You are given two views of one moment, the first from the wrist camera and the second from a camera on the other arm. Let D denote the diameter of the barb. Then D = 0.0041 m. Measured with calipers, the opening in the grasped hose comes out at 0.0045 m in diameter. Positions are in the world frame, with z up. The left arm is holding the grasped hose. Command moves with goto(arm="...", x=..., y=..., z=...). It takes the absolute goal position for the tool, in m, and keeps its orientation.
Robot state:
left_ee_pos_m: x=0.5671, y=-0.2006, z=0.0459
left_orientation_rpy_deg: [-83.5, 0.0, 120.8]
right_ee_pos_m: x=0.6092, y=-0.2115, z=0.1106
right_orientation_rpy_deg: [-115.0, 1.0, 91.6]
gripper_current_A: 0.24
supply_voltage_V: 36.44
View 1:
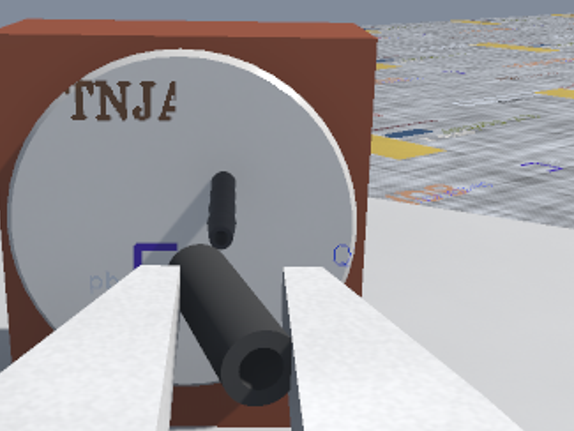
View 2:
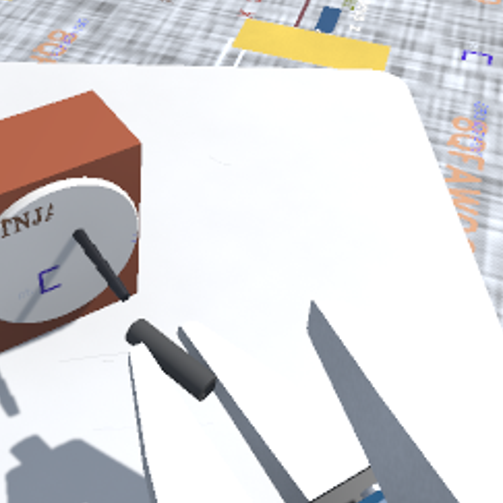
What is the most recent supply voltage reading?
36.44 V
